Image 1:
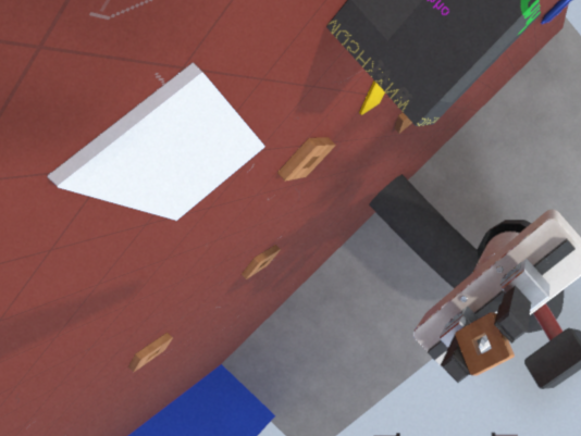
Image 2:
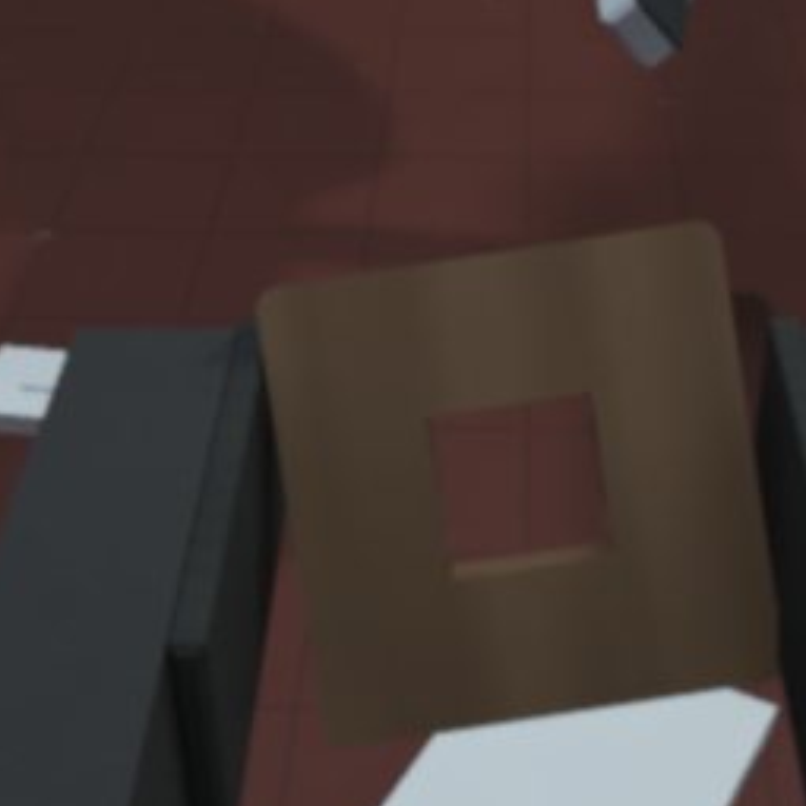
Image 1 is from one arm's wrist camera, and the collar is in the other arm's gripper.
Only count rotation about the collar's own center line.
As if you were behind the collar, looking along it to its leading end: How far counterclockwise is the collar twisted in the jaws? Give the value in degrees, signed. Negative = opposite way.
+9

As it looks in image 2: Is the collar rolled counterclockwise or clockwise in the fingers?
Counterclockwise

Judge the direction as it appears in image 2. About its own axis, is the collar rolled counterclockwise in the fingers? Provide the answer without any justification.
Yes

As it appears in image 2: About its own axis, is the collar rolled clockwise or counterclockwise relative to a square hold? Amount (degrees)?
Counterclockwise, 9°

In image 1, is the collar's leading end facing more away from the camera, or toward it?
Toward
